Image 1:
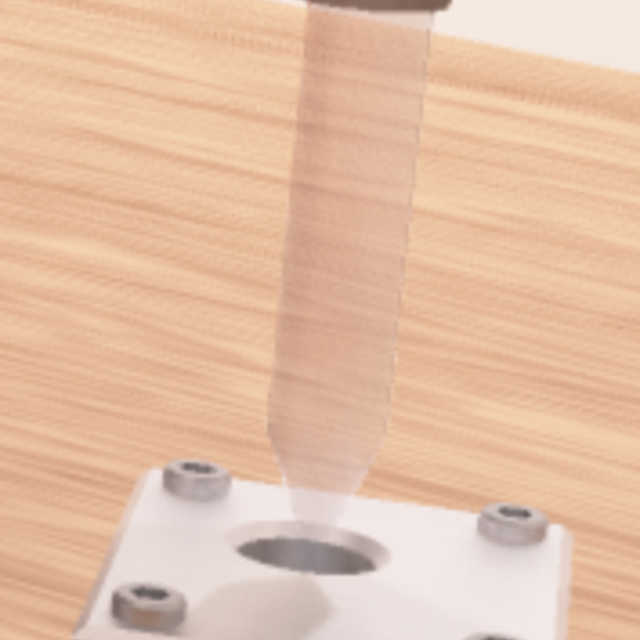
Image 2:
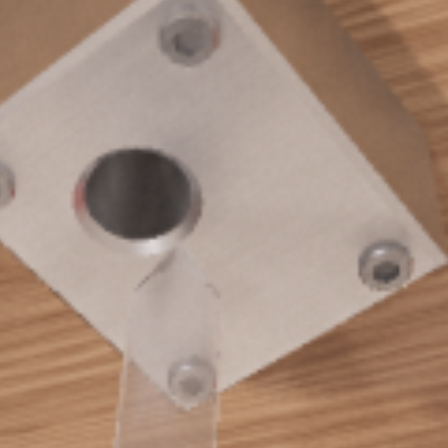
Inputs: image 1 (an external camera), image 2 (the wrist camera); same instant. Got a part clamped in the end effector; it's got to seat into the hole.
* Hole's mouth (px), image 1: (307, 547)
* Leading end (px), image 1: (315, 534)
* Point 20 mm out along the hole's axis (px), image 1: (339, 321)
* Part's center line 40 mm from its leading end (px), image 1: (365, 57)
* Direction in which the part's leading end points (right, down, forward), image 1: [-0.06, 0.93, 0.36]
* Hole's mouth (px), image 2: (137, 202)
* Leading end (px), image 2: (179, 255)
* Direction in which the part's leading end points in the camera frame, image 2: [0.06, -0.76, 0.65]
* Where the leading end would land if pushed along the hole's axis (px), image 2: (179, 238)
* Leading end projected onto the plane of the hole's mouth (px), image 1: (309, 571)
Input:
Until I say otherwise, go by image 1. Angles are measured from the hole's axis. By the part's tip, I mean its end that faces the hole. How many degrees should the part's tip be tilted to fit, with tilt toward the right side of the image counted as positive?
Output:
-1.9°
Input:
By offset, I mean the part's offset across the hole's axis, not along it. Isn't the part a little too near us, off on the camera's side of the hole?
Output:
Yes
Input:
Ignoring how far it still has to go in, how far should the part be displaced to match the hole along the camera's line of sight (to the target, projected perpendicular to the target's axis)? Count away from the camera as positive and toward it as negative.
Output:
+6.7 mm
